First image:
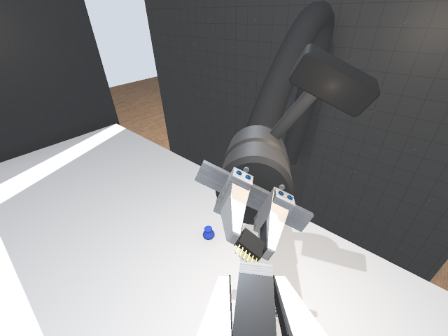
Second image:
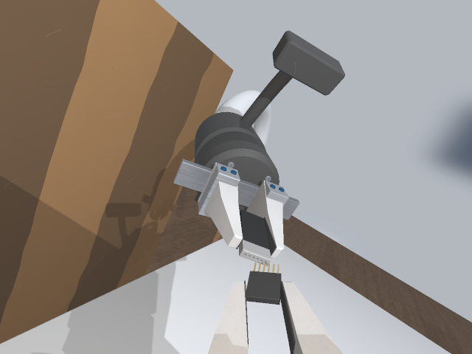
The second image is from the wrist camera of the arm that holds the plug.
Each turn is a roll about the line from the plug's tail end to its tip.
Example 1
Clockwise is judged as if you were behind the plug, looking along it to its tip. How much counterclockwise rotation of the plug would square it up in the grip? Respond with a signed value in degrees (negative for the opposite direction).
-6
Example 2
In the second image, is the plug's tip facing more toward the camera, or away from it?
Away
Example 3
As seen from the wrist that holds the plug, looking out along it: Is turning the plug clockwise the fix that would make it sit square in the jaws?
Yes
